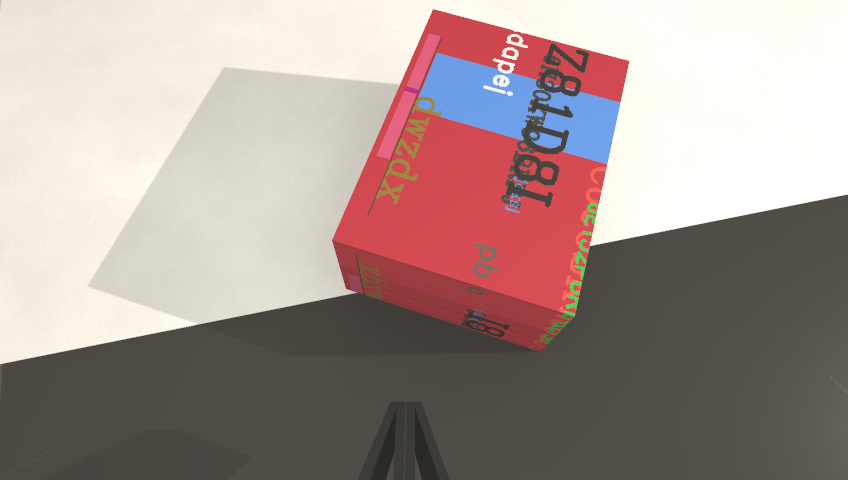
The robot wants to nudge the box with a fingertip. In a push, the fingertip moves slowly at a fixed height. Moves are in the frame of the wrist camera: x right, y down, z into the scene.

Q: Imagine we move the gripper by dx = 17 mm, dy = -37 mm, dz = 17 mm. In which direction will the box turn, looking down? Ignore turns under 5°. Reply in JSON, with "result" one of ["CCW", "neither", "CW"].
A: {"result": "neither"}

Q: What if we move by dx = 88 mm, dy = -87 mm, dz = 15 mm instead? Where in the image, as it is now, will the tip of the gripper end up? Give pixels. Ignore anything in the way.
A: (737, 74)

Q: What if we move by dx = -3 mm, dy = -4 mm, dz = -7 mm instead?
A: (391, 413)

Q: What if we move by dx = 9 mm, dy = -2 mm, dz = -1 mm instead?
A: (442, 416)

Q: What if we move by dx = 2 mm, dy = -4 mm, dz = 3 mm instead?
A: (414, 400)

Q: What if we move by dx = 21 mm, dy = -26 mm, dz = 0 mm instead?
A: (495, 313)
